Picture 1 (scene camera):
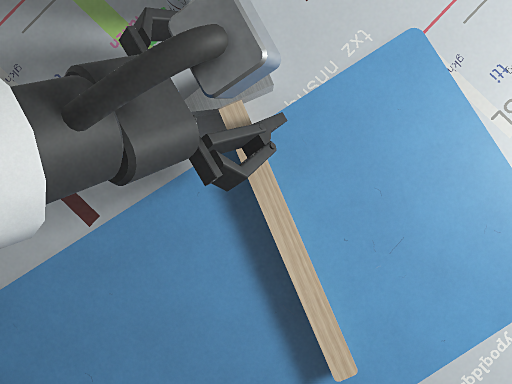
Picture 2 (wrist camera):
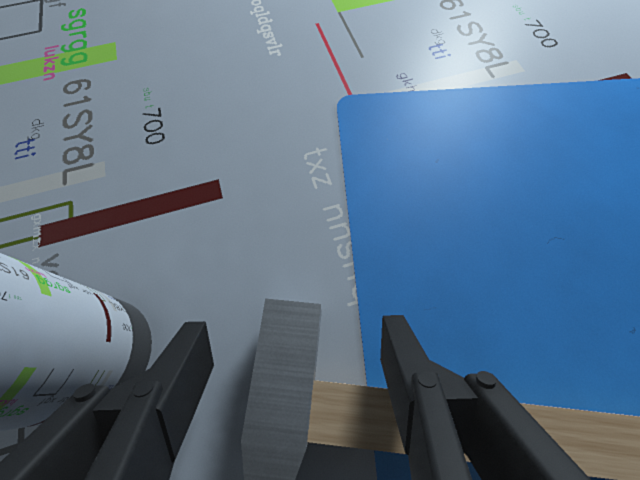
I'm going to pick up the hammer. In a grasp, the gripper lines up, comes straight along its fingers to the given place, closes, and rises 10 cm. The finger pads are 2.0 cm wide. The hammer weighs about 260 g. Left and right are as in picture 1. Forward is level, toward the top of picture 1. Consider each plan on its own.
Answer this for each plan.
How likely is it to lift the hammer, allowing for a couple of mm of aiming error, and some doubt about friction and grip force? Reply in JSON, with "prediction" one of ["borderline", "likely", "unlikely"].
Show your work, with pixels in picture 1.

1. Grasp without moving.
Open fingertips: (231, 47) and (273, 118)
Their height above the table: 1.9 cm
Way in: clear.
The fingers overlap it by 1.3 cm from their tips.
Width at the pads: 2.2 cm
Once gripped, the pads press on it head-on.
Weight: about 260 g
Center of mass: (237, 114)
The pads can hold that.
Answer: {"prediction": "likely"}

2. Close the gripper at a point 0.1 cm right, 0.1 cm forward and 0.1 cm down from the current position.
Open fingertips: (232, 47) and (274, 117)
Their height above the table: 1.8 cm
Way in: clear.
The fingers overlap it by 1.5 cm from their tips.
Width at the pads: 2.3 cm
Once gripped, the pads press on it head-on.
Weight: about 260 g
Center of mass: (237, 114)
The pads can hold that.
Answer: {"prediction": "likely"}

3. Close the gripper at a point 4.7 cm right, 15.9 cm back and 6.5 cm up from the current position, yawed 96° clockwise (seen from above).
Open fingertips: (283, 341) and (377, 298)
Their height above the table: 8.3 cm
Way in: clear.
Between the pads: nothing. They close 8.5 cm to the side of it.
Answer: {"prediction": "unlikely"}
